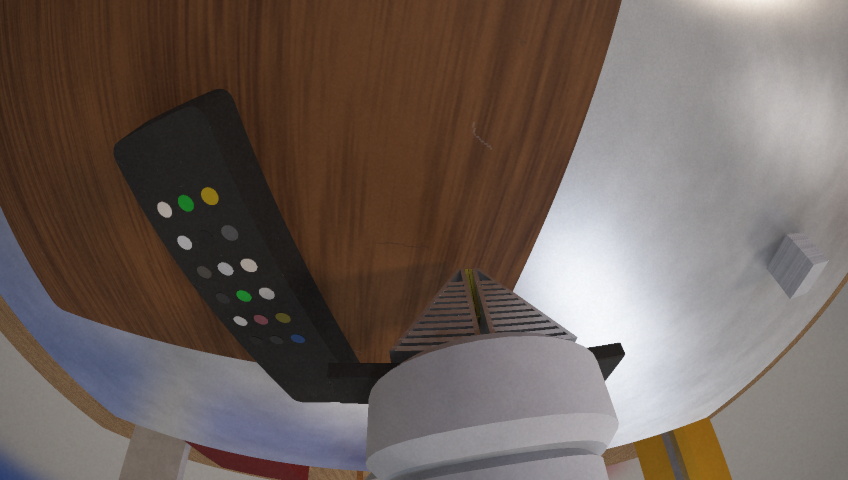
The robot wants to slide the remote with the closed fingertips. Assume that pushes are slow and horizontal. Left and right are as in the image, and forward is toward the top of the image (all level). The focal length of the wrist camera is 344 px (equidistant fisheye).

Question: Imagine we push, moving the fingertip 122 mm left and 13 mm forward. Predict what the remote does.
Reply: It slides, and turns counterclockwise by about 35° (seen from above).

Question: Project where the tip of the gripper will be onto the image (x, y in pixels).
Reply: (193, 262)

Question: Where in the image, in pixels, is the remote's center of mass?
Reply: (262, 297)

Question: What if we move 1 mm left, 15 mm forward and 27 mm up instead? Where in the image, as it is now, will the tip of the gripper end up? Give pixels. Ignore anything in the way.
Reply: (477, 308)
